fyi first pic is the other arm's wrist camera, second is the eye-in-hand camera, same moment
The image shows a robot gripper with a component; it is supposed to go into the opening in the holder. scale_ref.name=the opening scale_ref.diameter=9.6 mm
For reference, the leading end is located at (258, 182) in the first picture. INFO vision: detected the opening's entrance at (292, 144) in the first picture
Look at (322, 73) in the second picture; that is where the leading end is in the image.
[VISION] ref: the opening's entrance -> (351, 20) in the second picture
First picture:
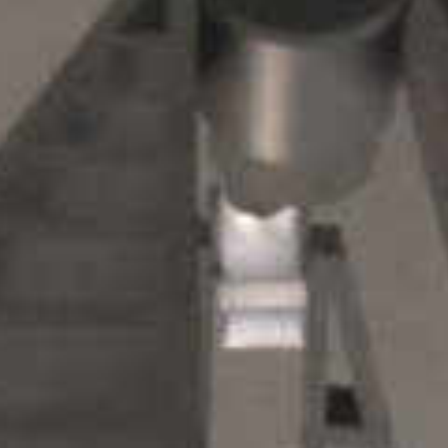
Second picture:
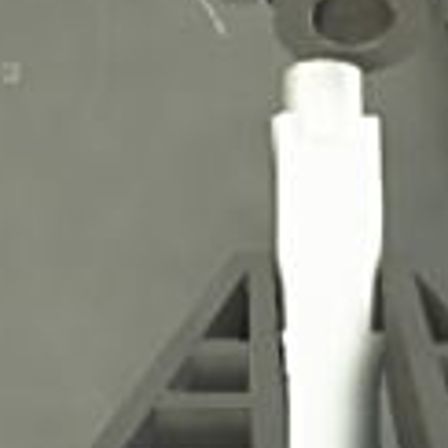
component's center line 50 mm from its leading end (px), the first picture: (262, 304)
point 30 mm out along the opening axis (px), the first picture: (284, 329)
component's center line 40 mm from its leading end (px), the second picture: (329, 425)
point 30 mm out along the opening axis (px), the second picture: (364, 214)
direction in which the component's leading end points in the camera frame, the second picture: [0.00, -0.93, 0.37]
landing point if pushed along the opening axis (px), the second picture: (320, 28)
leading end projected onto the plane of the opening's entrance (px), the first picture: (260, 132)

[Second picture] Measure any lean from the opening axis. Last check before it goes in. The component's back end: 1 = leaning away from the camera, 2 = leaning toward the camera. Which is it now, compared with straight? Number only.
1

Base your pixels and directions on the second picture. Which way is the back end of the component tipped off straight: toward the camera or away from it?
The back end is tipped away from the camera.

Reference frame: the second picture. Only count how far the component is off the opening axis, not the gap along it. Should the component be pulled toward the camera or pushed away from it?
pulled

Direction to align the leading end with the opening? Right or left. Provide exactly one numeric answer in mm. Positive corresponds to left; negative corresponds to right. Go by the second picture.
-3.8

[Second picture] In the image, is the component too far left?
Yes

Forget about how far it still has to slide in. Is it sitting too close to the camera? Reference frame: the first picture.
No

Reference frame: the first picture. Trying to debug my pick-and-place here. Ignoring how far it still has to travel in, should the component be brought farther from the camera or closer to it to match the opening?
Closer

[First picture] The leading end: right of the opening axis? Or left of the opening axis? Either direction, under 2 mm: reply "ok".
left

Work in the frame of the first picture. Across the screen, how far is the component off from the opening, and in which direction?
3.6 mm to the left
